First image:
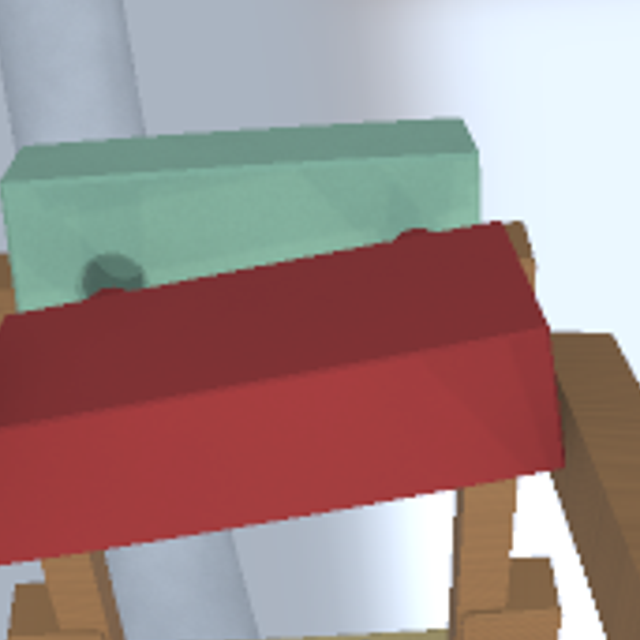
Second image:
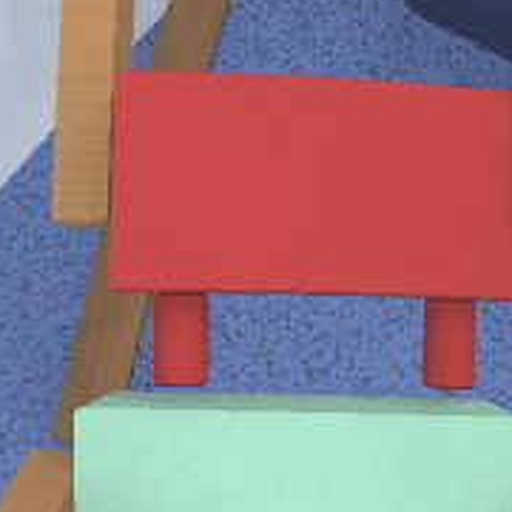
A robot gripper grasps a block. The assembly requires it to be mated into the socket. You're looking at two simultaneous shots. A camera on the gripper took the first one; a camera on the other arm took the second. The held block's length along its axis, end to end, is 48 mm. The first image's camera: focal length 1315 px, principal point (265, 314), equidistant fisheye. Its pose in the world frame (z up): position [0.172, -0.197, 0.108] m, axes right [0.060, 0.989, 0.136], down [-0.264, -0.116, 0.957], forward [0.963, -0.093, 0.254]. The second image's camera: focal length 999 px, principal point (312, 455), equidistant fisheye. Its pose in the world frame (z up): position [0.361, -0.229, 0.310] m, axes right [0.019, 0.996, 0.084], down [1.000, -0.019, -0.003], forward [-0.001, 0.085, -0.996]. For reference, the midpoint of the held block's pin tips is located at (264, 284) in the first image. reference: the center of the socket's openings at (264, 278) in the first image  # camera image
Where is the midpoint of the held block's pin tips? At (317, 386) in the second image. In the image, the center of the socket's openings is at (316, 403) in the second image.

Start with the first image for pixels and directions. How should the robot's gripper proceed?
Turn the block 8 deg clockwise, as seen from its rear end. Then slide it straight in.
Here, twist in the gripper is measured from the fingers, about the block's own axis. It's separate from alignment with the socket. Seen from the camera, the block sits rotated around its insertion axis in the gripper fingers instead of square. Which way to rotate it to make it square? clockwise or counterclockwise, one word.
clockwise
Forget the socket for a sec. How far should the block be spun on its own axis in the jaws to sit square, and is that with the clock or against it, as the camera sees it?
14 degrees with the clock
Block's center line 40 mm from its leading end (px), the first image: (259, 420)
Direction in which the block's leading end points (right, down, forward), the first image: [0.01, -0.40, 0.92]
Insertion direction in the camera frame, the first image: [0.01, -0.40, 0.92]
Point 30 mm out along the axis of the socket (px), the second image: (321, 216)
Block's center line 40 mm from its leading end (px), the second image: (322, 137)
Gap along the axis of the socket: 3 mm
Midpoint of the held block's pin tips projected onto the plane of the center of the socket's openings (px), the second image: (316, 403)
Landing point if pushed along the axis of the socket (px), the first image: (264, 277)
